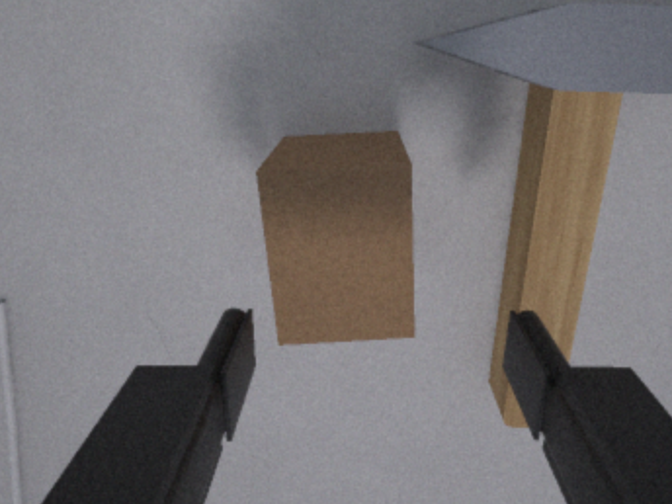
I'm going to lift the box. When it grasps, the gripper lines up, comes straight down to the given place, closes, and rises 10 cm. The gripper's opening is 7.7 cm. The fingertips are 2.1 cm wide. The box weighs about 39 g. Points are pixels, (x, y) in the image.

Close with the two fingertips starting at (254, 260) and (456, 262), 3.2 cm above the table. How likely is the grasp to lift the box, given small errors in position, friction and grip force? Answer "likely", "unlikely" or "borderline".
likely
